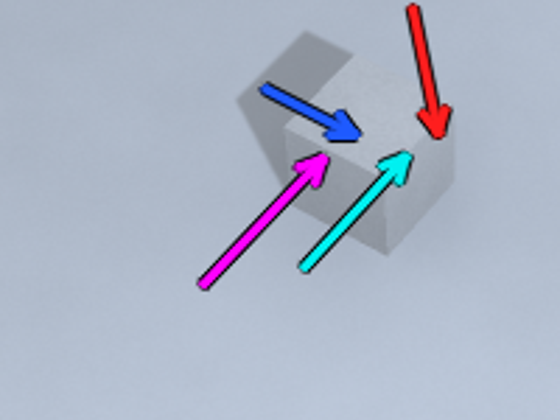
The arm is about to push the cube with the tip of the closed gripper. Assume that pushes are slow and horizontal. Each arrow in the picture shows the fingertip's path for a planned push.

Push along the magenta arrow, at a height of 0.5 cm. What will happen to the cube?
It slides, and turns clockwise by about 25° (seen from above).
